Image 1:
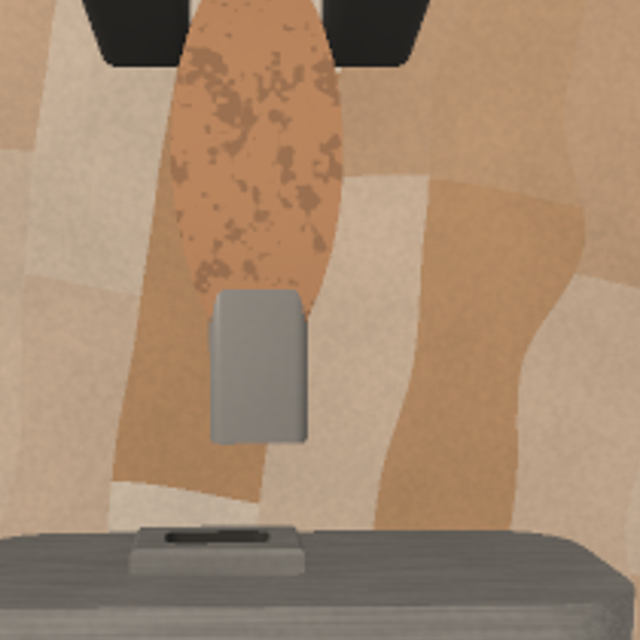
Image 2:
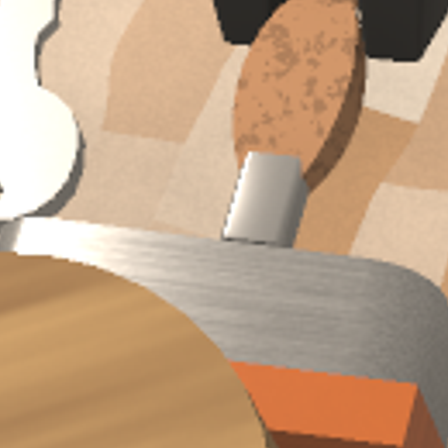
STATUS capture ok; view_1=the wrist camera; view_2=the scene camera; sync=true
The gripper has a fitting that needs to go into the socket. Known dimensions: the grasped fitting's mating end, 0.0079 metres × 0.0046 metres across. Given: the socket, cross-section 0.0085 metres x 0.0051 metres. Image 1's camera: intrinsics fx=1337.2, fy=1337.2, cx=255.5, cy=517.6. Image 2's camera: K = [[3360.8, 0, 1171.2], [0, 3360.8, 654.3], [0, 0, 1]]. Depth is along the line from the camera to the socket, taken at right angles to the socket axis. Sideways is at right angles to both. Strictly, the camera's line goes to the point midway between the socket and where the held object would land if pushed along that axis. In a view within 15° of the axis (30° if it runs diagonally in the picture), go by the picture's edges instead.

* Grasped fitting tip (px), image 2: (254, 250)

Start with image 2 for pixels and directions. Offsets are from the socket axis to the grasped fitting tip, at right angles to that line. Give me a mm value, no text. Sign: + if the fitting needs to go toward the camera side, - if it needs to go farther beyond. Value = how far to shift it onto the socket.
2.2

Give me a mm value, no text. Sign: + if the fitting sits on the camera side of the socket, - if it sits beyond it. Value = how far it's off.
-2.2
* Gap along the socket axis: 7.2 mm

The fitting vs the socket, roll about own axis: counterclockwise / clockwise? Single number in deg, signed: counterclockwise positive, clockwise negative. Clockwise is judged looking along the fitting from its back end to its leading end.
-2

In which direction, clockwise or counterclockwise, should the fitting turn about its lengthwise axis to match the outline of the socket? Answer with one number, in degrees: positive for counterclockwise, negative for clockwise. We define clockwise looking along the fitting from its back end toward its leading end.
2
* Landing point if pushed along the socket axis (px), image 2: (239, 303)

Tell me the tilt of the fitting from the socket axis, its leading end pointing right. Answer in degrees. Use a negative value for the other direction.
-1

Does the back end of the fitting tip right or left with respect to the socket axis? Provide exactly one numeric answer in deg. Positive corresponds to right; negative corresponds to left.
1

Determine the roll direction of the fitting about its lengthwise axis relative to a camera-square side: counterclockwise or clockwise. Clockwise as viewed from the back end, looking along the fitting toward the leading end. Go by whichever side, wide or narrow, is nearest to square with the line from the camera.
Clockwise
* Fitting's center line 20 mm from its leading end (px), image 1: (257, 195)

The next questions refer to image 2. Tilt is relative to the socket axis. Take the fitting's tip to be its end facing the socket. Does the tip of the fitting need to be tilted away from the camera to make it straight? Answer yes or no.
yes
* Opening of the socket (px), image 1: (217, 536)
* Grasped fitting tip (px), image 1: (259, 442)
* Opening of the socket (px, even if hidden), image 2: (203, 285)
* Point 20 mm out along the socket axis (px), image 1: (215, 285)
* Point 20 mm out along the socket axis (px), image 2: (243, 139)
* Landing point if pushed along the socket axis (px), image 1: (259, 528)

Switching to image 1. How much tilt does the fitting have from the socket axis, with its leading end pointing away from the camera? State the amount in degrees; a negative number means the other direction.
-3

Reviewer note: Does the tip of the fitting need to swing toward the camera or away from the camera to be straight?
The tip needs to swing 3° away from the camera.

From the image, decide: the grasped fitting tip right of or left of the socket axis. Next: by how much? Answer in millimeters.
3.4 mm right

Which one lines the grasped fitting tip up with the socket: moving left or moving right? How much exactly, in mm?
3.4 mm left
